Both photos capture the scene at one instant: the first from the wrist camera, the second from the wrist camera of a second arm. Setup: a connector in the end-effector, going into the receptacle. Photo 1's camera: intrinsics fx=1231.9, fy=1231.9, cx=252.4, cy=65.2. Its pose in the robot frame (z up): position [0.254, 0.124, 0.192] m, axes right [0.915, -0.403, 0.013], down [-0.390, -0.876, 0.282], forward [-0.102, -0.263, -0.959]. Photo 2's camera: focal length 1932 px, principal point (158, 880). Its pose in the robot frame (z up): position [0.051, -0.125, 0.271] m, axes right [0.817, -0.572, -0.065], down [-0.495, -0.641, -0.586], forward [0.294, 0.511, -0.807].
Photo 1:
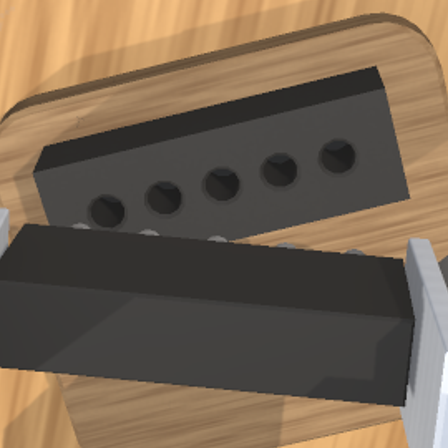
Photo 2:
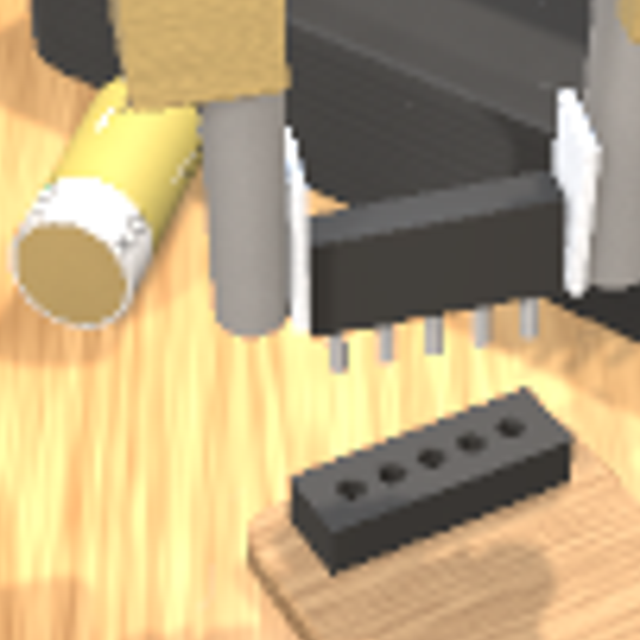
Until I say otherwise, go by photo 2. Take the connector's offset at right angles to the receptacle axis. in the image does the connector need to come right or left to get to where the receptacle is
right

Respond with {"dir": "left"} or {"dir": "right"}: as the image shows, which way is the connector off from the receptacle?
{"dir": "left"}

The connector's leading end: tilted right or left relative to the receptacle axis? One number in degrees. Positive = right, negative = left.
+5

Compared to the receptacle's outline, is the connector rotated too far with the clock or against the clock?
with

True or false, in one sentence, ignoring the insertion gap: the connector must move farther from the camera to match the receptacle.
False, it must not move farther from the camera.

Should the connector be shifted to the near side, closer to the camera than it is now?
Yes

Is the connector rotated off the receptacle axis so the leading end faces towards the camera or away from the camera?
towards

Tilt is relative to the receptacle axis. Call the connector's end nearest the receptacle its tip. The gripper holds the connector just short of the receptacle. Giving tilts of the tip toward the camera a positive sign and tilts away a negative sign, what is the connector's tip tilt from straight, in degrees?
+3°
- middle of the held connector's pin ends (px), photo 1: (216, 248)
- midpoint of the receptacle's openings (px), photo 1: (222, 186)
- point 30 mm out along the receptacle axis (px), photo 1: (219, 288)
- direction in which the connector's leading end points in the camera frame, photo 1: [0.05, -0.20, 0.98]
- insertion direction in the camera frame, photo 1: [-0.01, -0.28, 0.96]
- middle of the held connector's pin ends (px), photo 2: (434, 350)
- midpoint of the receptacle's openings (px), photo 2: (432, 457)
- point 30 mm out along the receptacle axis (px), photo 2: (441, 316)
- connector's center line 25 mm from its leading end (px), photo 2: (429, 215)
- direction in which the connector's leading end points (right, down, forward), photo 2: [0.14, 0.64, 0.76]
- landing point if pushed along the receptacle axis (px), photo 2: (427, 453)
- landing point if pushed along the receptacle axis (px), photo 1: (219, 178)
